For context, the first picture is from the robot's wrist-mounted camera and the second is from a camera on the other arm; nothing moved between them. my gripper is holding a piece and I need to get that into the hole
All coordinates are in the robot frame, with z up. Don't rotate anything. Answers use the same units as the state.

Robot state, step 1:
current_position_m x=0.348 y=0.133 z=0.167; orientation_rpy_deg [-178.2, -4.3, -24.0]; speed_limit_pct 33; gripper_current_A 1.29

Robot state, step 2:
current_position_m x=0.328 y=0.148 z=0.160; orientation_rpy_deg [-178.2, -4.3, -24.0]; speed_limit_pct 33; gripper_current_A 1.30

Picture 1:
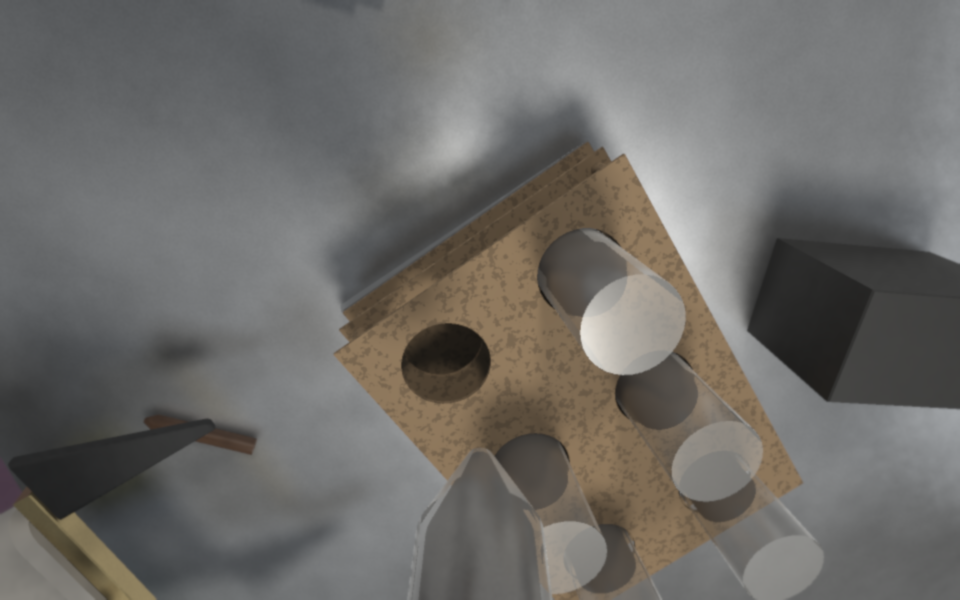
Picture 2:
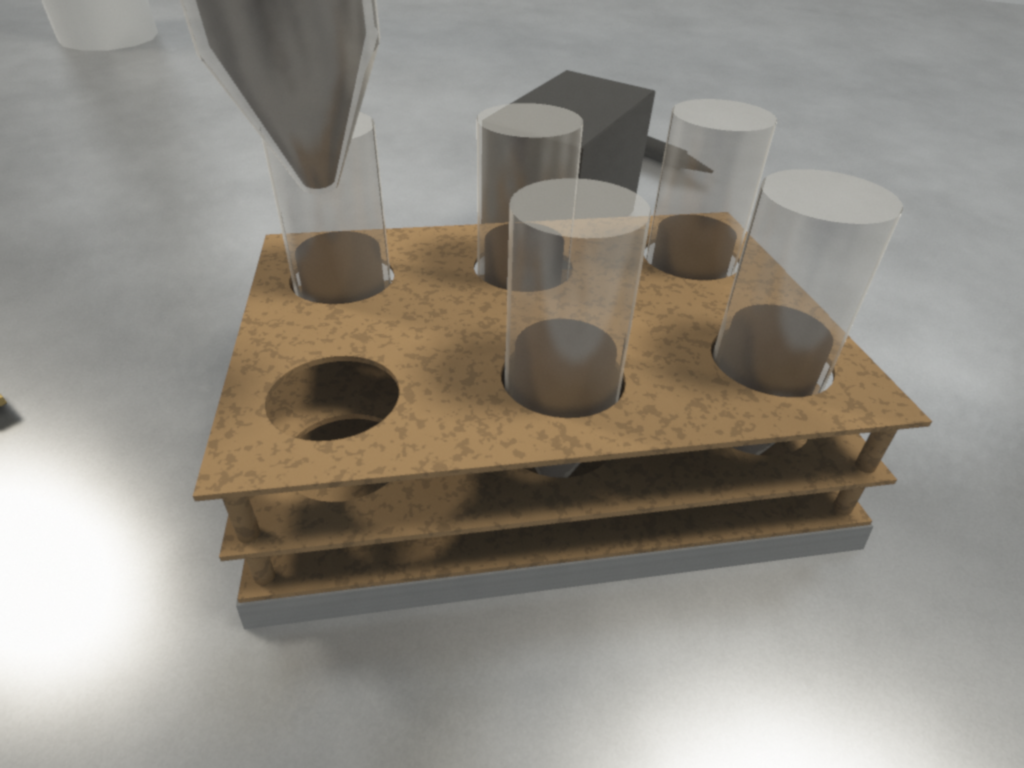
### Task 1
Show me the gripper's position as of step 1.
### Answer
x=0.348 y=0.133 z=0.167
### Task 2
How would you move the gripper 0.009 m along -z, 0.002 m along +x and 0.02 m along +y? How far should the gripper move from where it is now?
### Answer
x=0.002 y=0.020 z=-0.009
